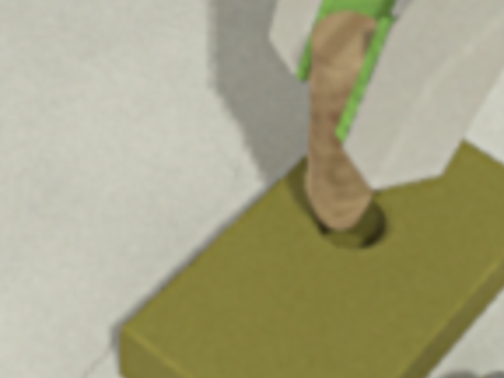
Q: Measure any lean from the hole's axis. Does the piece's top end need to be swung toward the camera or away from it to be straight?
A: The top end needs to be swung away from the camera.
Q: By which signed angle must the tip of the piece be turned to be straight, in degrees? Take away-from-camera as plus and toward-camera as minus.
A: -4.8°
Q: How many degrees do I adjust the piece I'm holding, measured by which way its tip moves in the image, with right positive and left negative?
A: -3.9°
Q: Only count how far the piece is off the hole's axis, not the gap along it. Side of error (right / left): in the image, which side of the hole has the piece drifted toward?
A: Left
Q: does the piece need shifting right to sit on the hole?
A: yes
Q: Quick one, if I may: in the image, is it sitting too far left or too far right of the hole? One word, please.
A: left
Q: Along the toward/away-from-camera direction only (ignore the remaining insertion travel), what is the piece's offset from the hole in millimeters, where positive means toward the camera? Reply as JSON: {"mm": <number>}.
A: {"mm": 1.4}
